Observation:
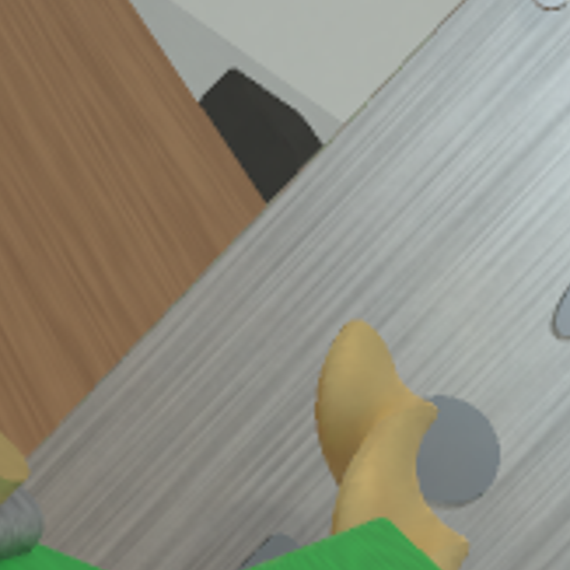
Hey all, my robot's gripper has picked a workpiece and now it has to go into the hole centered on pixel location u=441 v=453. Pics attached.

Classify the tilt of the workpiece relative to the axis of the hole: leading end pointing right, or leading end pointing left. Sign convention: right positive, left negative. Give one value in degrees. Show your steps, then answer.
Leading end at (368, 369)
30 mm back along its center line: (392, 505)
If it were straight, that would be at (290, 415)
The difference has a component of 91.8 px right
At about 12.23 px/mm, that's 91.8 / 12.23 = 7.5 mm
Its back end leans asin(7.5 / 30) = 14° that way, so its leading end points left
Answer: -14

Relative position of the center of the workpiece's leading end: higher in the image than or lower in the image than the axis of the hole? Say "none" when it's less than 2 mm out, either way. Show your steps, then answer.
Leading end at (368, 369), hole at (441, 453)
Gap along the axis ≈ 9.0 mm
Pushed straight in, it lands at (388, 358)
Its miss has a component of 95.5 px toward the top of the picture
Scale that way ≈ 9.85 px/mm
Offset = 95.5 / 9.85 = 9.7 mm
Answer: Higher

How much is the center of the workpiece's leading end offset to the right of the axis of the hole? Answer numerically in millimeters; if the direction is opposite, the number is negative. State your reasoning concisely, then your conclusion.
Leading end at (368, 369), hole at (441, 453)
Gap along the axis ≈ 9.0 mm
Pushed straight in, it lands at (388, 358)
Its miss has a component of 49.2 px left
Scale that way ≈ 10.05 px/mm
Offset = 49.2 / 10.05 = 4.9 mm
Answer: -4.9

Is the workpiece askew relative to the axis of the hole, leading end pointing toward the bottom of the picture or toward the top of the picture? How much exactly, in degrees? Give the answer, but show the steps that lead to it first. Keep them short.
Leading end at (368, 369)
30 mm back along its center line: (392, 505)
If it were straight, that would be at (290, 415)
The difference has a component of 94.6 px toward the bottom of the picture
At about 11.91 px/mm, that's 94.6 / 11.91 = 7.9 mm
Its back end leans asin(7.9 / 30) = 15° that way, so its leading end points toward the top of the picture
Answer: Up, 15 degrees

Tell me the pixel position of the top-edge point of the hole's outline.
(439, 395)
